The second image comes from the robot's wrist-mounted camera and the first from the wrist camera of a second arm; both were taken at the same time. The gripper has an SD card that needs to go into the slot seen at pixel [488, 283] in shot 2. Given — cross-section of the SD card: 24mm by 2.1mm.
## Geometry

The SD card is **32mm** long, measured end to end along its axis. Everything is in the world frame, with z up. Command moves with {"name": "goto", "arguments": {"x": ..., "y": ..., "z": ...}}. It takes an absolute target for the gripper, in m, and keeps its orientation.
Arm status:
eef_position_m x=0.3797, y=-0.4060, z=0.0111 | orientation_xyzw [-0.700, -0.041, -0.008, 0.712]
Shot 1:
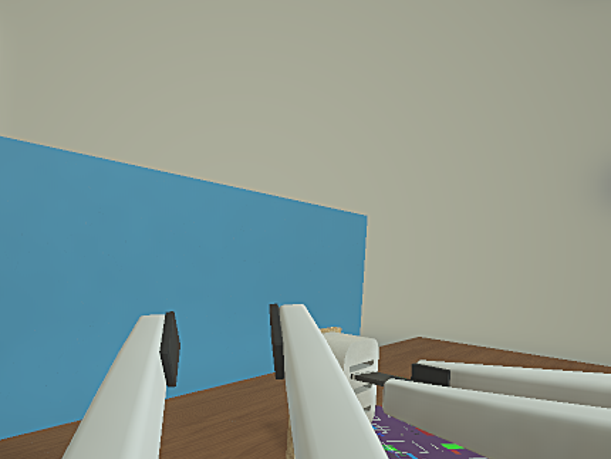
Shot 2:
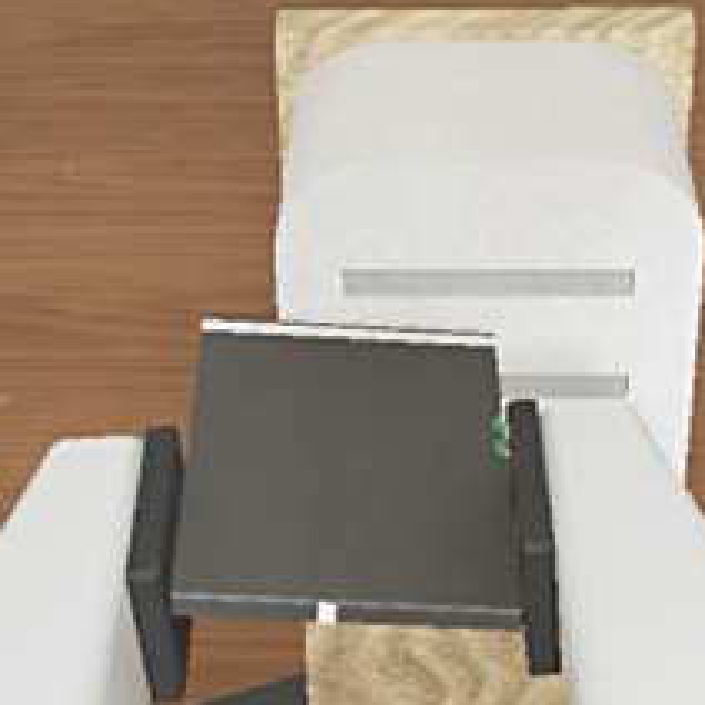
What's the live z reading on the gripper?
0.0111
